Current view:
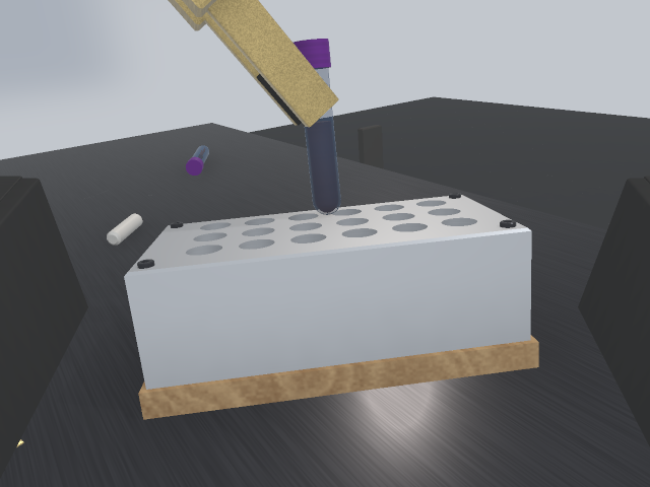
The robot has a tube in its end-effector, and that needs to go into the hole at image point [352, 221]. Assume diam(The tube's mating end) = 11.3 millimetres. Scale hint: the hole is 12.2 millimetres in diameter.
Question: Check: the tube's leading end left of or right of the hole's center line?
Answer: Left
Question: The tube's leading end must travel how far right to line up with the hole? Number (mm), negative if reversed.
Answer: 9.1
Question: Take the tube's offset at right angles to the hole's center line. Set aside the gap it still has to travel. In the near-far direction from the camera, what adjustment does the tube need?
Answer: Move it nearer the camera.
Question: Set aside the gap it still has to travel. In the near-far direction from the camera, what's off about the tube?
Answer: It's too far from the camera.
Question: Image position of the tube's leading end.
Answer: (328, 214)
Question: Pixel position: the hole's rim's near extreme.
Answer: (353, 225)
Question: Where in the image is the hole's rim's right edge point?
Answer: (368, 220)
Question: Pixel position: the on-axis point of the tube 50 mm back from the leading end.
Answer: (314, 84)
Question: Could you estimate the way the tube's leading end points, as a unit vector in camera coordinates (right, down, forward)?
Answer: [0.10, 0.96, 0.27]
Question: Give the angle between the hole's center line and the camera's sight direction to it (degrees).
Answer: 77 deg
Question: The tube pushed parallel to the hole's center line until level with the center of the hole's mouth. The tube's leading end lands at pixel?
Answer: (328, 215)
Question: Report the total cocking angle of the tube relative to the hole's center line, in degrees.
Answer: 1 deg
